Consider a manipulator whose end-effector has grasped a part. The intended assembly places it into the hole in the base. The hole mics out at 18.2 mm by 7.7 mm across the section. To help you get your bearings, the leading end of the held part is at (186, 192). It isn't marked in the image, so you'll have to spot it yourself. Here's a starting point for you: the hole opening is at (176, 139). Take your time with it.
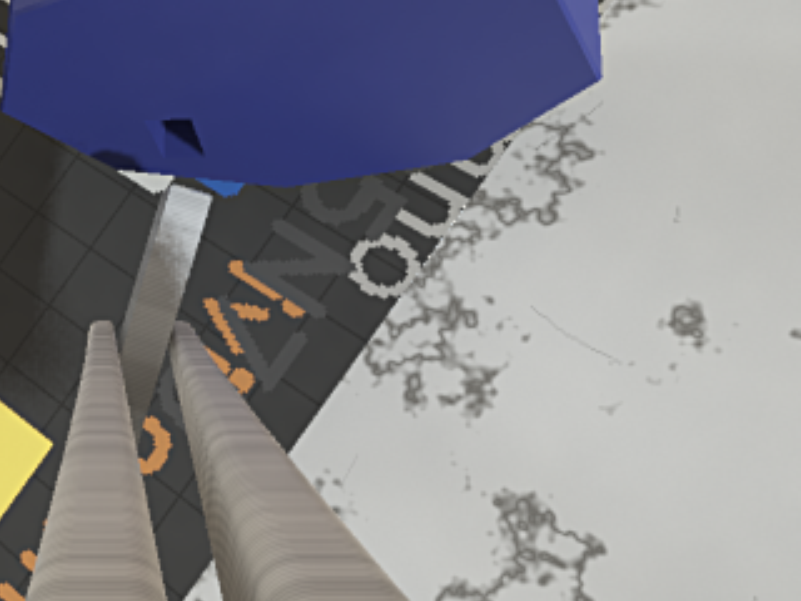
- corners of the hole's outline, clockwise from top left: (144, 120), (190, 118), (205, 156), (163, 158)

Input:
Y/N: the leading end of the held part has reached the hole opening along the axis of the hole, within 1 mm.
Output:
no
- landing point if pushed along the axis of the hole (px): (188, 142)
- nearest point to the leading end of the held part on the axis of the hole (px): (174, 189)

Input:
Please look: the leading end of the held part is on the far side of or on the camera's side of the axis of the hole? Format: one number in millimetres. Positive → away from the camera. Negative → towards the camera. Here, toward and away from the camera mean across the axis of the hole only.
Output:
1.0

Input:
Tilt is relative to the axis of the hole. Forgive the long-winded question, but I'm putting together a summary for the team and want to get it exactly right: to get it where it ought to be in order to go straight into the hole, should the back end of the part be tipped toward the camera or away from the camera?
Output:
Toward

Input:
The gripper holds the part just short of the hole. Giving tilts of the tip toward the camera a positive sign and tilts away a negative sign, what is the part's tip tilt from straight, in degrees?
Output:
+13°

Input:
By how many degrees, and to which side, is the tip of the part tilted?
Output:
14° to the right

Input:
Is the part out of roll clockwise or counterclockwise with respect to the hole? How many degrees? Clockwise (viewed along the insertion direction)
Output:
clockwise, 17°

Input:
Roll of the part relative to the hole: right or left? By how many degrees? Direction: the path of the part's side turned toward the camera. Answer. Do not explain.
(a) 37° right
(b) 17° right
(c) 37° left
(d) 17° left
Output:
b

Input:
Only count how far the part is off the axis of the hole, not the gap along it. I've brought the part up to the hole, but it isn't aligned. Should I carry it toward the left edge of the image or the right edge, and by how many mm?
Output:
The left edge, 2.1 mm
